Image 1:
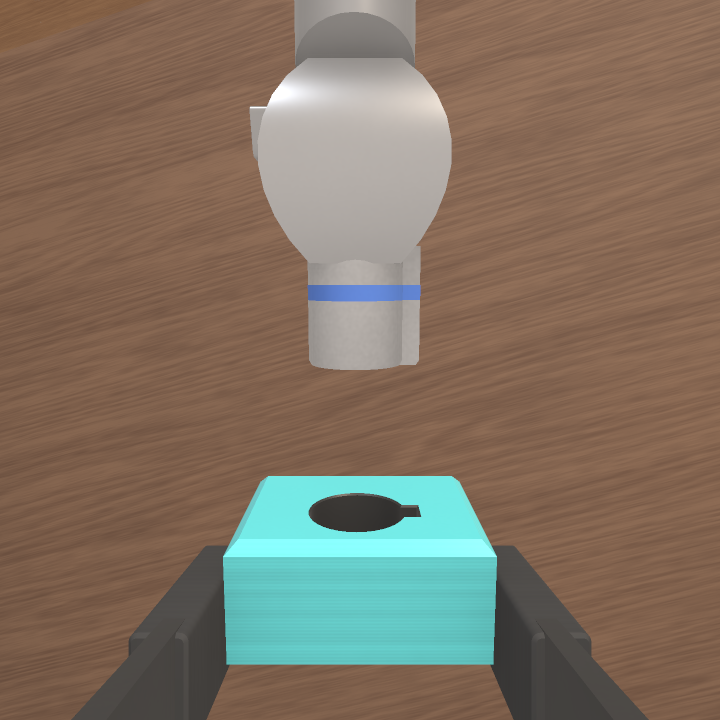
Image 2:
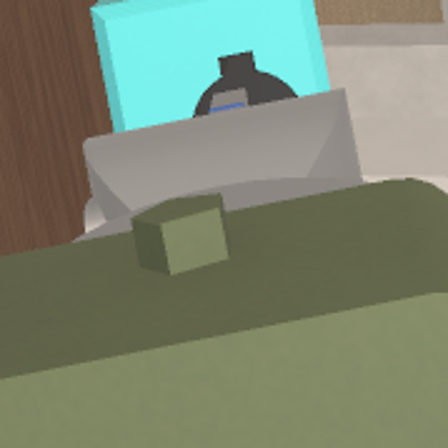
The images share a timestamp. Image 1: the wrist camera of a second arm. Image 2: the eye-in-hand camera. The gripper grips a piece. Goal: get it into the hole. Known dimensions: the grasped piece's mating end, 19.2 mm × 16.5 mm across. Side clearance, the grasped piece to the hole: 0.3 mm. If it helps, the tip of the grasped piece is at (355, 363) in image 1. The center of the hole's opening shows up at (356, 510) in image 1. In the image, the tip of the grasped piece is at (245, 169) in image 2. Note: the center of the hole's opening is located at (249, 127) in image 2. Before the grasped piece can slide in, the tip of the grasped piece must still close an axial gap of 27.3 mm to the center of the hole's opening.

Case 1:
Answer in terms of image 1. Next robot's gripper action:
It's lined up and straight, so guide it straight in.
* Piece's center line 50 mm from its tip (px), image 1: (355, 61)
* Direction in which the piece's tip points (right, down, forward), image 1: [0.00, 0.99, 0.14]
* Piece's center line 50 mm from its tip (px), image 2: (233, 287)
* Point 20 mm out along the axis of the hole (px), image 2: (246, 156)
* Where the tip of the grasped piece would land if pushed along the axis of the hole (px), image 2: (249, 128)
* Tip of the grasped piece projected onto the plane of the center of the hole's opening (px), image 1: (356, 510)
